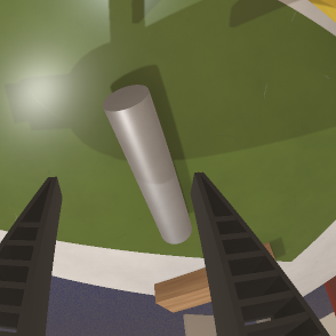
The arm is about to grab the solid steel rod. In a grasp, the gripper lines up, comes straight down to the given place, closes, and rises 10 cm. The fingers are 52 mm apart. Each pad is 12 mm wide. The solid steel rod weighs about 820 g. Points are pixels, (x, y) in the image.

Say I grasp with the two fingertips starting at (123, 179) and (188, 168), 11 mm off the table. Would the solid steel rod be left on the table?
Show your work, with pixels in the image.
Way in: clear.
The fingers overlap it by 19 mm from their tips.
Width at the pads: 31 mm
Once gripped, the pads press on it about 10° from head-on.
Weight: about 820 g
Center of mass: (157, 178), 1 mm horizontally from the middle of where it's gripped
The pads can hold that.
Answer: No
